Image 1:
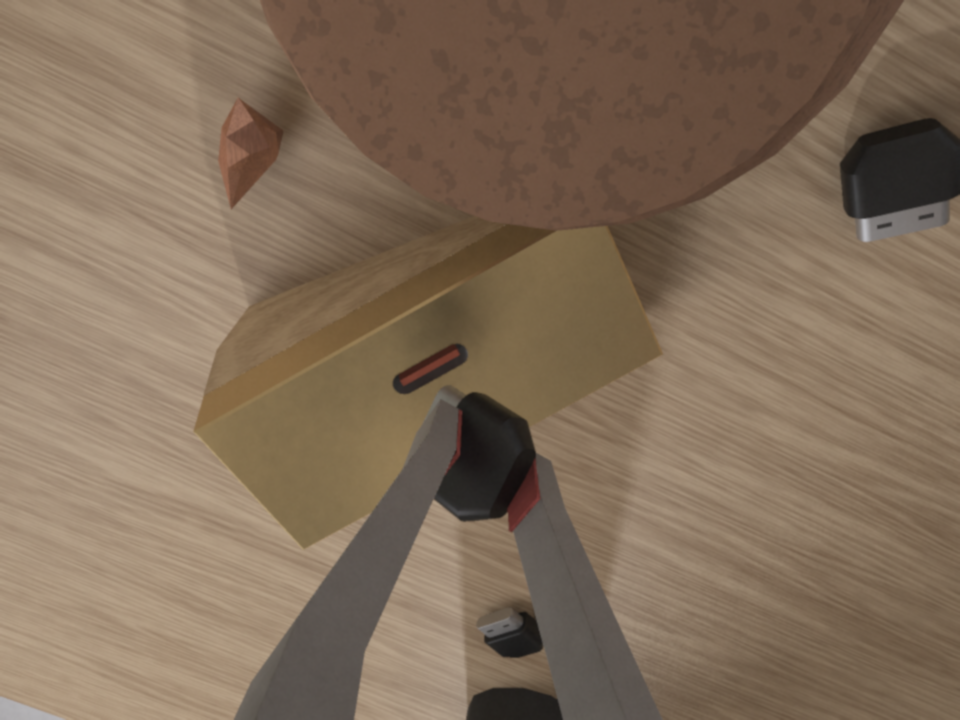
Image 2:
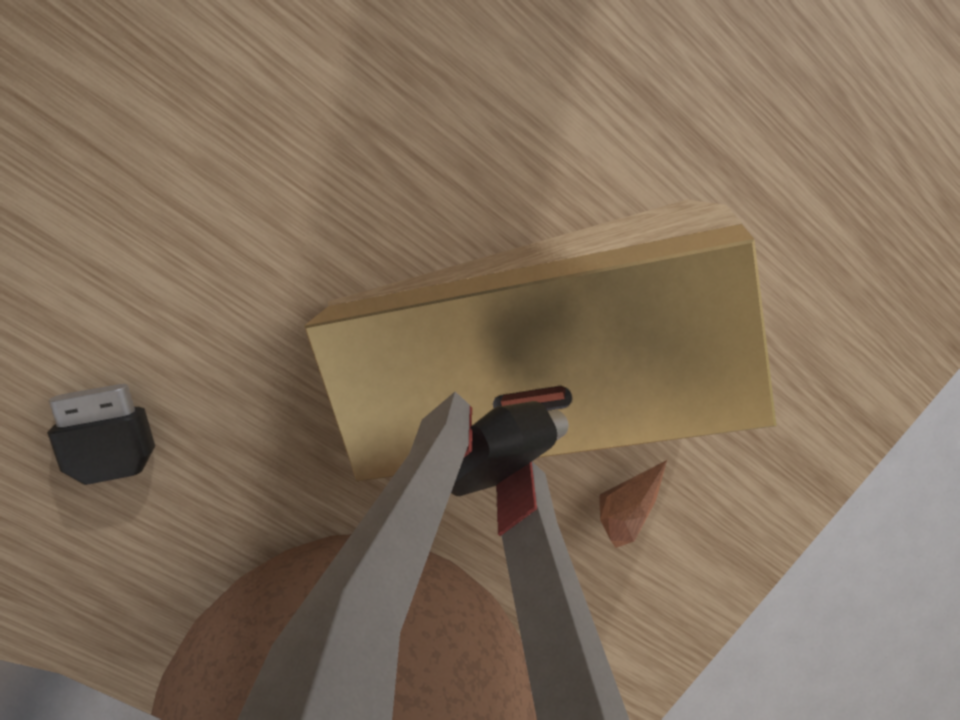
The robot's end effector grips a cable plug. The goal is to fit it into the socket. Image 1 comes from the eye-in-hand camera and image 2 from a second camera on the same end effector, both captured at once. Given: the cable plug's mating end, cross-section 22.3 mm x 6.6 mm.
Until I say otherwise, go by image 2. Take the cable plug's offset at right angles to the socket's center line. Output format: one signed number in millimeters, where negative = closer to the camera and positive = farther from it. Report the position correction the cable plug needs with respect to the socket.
1.8
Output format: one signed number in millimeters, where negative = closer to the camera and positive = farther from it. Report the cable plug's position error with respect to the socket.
-1.8
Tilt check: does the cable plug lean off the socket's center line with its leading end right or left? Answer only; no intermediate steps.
right
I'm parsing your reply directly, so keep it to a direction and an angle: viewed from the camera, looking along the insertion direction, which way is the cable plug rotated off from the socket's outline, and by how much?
counterclockwise 29°
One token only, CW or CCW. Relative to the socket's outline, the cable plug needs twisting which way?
CW
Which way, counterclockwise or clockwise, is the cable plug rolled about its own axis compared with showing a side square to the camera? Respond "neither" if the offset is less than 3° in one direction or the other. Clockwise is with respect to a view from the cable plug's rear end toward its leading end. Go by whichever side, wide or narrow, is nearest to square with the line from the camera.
counterclockwise
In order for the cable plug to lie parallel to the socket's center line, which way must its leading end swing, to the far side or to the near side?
near side
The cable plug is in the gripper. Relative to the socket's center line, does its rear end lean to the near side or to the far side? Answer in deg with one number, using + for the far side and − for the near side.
-9
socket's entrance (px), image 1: (430, 369)
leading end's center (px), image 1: (430, 425)
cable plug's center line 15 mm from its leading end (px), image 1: (472, 455)
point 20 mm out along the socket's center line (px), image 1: (440, 406)
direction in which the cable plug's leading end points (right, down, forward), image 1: [-0.70, -0.42, 0.58]
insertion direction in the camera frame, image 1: [-0.19, -0.46, 0.87]
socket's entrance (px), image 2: (532, 401)
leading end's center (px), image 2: (535, 439)
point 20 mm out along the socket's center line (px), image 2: (523, 433)
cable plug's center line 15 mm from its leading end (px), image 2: (497, 448)
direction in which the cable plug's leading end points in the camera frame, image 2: [0.65, -0.05, 0.76]
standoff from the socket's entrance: 24.8 mm
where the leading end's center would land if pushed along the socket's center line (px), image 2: (544, 398)
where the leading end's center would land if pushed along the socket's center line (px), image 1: (419, 376)
